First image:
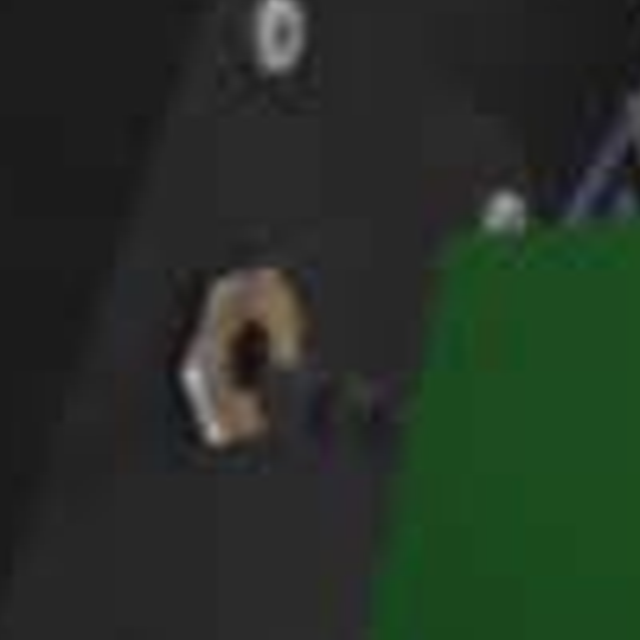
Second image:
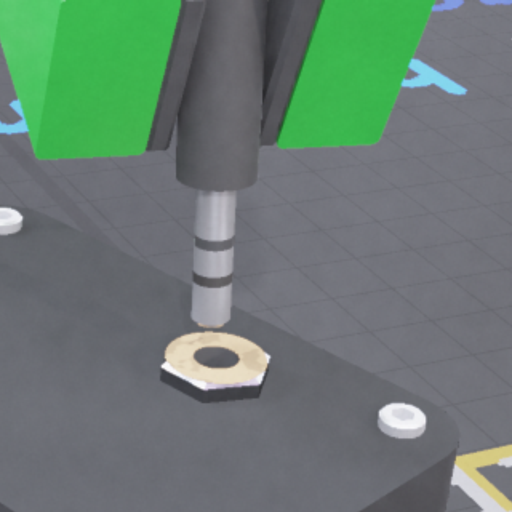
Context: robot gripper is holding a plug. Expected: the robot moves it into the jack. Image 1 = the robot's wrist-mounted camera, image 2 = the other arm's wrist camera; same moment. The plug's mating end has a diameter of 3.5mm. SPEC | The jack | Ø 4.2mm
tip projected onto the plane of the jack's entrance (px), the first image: (229, 382)

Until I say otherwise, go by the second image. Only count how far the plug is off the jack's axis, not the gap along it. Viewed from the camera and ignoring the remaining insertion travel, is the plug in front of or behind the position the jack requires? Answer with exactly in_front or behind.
behind

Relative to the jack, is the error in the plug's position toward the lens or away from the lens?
Away from the lens
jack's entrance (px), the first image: (249, 356)
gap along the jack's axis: 3 mm
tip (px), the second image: (210, 322)
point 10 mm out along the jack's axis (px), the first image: (402, 386)
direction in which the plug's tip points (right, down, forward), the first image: [-0.88, -0.21, 0.43]
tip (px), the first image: (267, 390)

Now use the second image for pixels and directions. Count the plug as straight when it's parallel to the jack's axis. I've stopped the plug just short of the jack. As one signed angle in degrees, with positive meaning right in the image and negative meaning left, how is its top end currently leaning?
-3°

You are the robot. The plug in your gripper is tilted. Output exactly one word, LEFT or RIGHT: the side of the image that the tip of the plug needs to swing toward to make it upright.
LEFT
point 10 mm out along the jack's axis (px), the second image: (226, 258)
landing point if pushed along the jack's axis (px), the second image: (208, 346)

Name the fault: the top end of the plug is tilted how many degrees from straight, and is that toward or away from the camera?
2 degrees away from the camera
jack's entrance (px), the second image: (216, 357)

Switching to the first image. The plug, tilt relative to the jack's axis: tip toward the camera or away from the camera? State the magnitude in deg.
away, 1 deg
